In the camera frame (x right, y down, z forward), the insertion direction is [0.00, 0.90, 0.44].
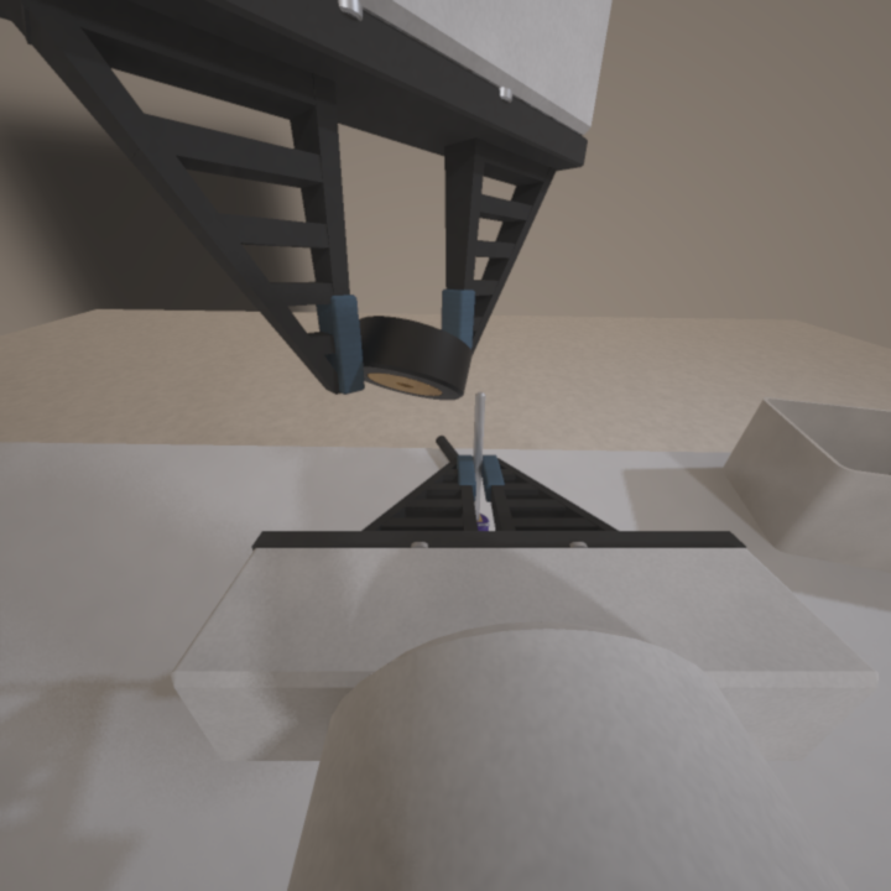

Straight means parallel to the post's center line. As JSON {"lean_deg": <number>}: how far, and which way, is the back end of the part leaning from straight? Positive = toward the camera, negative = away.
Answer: {"lean_deg": -28}
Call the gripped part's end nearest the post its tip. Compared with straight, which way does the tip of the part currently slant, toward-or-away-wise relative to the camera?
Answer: Toward the camera
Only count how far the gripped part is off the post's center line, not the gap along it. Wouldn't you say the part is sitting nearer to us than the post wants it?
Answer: Yes
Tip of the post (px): (480, 392)
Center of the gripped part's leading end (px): (405, 385)
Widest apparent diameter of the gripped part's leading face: 122 px
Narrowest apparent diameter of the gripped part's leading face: 21 px
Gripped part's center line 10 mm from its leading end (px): (413, 346)
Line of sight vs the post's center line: 73 degrees
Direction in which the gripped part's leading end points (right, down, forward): [-0.21, 0.98, -0.03]
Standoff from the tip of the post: 1.0 cm
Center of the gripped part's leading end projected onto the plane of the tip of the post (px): (407, 421)
